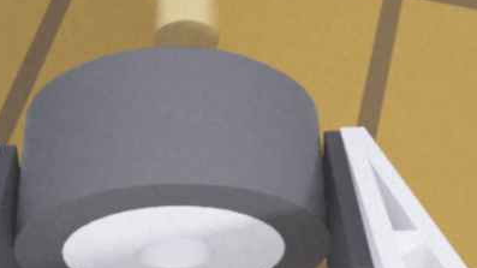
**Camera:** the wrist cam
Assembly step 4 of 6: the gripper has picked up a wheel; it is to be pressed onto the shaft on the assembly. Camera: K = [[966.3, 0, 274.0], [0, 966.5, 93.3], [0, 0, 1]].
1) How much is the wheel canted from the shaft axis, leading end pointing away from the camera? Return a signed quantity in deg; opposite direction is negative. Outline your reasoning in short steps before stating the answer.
If it were straight, the wheel would be seen about 58° from end-on
It's seen about 60° from end-on
Its back end leans 60 - 58 = 2° away from the camera, so its leading end points towards the camera
Final answer: -2
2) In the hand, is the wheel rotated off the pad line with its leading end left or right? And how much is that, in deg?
0°
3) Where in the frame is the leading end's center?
(174,125)
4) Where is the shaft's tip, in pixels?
(186,40)
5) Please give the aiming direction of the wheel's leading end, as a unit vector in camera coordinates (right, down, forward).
[-0.06, -0.85, 0.53]
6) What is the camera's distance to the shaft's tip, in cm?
13.1 cm
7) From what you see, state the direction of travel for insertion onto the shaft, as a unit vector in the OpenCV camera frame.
[-0.07, -0.83, 0.55]
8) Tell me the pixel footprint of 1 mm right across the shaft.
7.5
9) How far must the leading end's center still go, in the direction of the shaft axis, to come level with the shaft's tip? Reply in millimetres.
13.4 mm
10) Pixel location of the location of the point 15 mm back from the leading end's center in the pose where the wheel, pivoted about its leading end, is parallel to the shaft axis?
(175,232)
